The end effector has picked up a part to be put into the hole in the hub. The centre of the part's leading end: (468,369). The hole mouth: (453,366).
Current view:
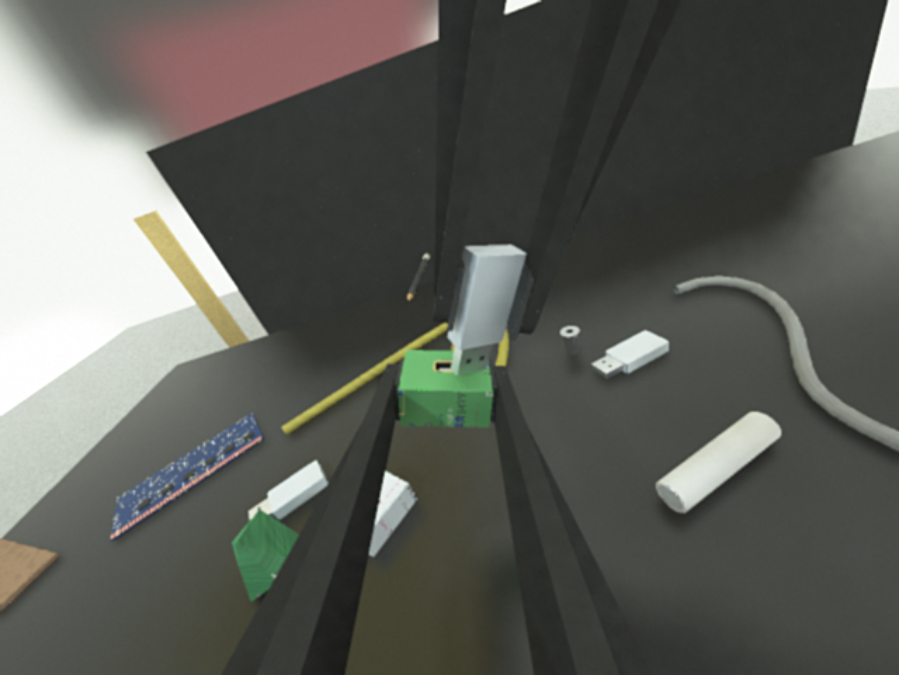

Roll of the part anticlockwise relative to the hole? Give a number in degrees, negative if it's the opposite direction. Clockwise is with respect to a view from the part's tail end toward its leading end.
+29.5
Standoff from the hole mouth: 0.0021 m
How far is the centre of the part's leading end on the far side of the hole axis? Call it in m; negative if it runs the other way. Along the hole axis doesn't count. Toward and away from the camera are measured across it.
-0.0041
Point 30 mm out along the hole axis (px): (456,287)
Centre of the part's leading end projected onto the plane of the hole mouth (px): (468,374)
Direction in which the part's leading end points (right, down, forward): [-0.15, 0.83, 0.53]
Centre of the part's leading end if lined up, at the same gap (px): (453,361)
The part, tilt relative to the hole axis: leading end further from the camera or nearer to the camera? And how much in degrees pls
1.0° further
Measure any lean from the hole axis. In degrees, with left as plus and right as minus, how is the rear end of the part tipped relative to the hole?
-7.6°
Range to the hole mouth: 12.8 cm
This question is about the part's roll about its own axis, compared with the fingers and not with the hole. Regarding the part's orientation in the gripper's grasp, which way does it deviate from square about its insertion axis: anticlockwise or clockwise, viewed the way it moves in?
Anticlockwise
